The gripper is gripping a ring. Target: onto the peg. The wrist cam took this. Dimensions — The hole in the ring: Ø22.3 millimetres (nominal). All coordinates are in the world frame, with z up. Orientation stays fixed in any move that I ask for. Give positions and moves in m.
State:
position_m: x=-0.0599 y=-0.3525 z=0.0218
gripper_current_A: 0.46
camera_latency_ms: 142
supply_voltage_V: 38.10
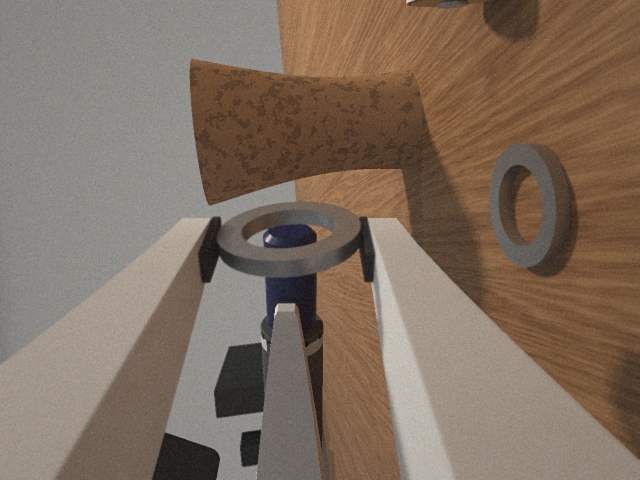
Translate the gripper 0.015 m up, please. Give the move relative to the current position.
x=0.0000 y=0.0000 z=0.0150
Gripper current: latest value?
0.46 A
